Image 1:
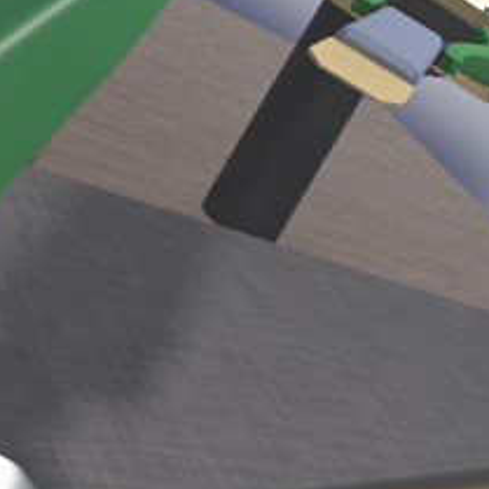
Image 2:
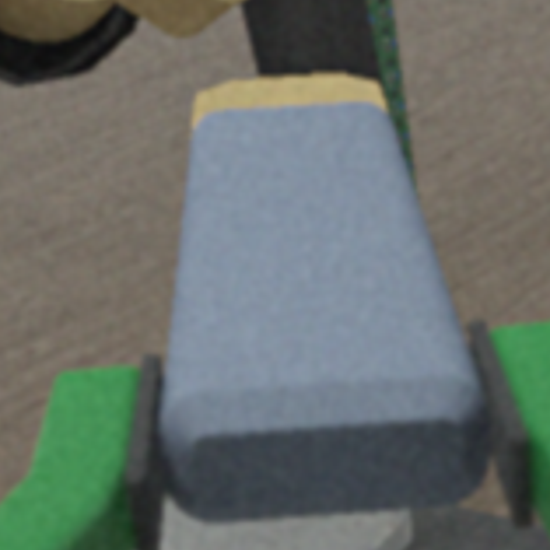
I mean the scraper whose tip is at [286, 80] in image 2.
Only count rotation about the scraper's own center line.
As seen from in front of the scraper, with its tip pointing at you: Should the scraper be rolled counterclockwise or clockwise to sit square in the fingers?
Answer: clockwise

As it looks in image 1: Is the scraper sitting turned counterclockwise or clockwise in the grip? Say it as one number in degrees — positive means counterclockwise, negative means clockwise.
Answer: 2
